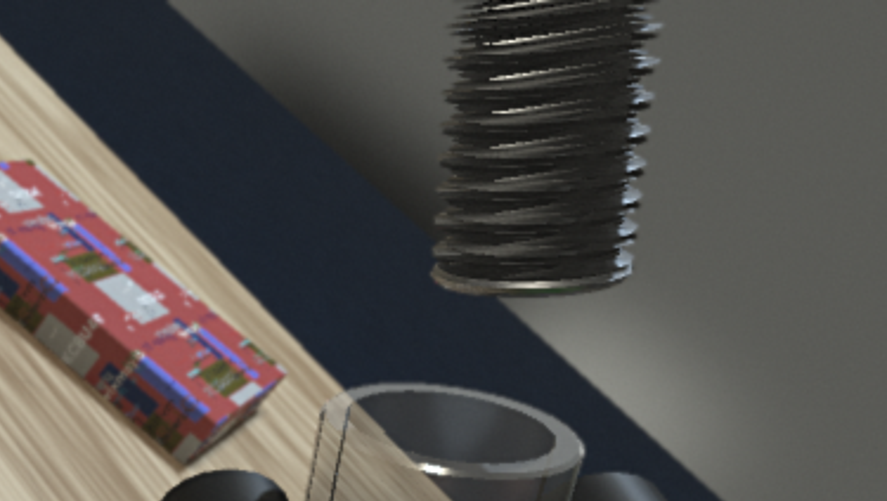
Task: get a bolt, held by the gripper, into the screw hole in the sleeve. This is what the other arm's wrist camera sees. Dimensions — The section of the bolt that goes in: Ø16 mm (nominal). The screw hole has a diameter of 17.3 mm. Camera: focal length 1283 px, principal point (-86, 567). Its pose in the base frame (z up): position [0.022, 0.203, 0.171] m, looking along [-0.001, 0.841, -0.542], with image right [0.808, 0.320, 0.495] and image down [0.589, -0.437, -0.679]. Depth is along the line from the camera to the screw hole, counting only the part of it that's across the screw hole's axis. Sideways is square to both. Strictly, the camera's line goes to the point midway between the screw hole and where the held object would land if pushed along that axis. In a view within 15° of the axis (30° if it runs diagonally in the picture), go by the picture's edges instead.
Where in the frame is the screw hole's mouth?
(449, 424)
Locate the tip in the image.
(528, 277)
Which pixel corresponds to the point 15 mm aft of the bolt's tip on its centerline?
(545, 90)
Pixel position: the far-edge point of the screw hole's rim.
(457, 394)
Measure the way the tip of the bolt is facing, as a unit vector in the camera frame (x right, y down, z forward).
[0.10, 0.91, 0.41]
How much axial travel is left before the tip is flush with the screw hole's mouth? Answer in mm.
12.3 mm
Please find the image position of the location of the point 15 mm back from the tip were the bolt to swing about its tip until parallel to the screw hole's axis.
(574, 91)
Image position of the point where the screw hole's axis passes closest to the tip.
(481, 286)
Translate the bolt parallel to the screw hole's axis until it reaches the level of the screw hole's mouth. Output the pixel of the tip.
(494, 412)
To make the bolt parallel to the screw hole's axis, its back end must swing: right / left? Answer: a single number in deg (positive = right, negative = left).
8
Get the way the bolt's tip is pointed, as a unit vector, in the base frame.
[0.62, -0.02, -0.79]
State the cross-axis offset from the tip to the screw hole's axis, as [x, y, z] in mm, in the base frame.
[-3.5, -4.7, -2.0]
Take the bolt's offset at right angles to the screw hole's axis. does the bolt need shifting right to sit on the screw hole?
no
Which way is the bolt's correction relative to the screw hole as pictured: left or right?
Left
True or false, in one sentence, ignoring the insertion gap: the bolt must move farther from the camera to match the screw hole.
False, it must not move farther from the camera.
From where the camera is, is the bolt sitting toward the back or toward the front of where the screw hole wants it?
back
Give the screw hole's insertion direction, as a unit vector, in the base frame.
[0.50, 0.00, -0.86]
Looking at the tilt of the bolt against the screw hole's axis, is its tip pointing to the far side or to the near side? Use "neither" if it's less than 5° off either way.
neither
